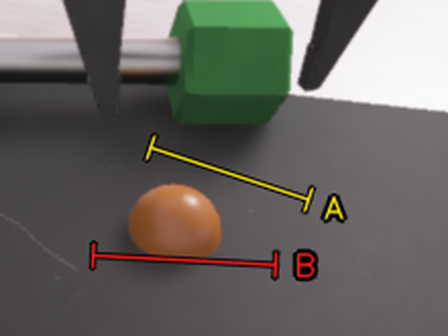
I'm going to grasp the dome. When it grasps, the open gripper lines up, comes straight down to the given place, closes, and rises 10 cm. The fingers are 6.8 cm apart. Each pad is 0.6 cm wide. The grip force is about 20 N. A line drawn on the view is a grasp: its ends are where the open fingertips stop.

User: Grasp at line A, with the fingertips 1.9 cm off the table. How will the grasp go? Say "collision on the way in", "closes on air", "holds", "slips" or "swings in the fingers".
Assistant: closes on air
